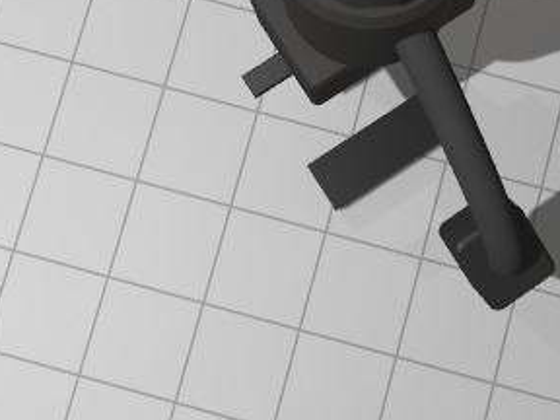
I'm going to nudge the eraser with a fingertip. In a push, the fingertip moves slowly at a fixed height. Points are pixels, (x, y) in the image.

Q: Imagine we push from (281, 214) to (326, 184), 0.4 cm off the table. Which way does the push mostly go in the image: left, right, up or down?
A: right

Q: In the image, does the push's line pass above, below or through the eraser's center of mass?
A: Through it

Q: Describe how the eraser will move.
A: It slides along with almost no turn.
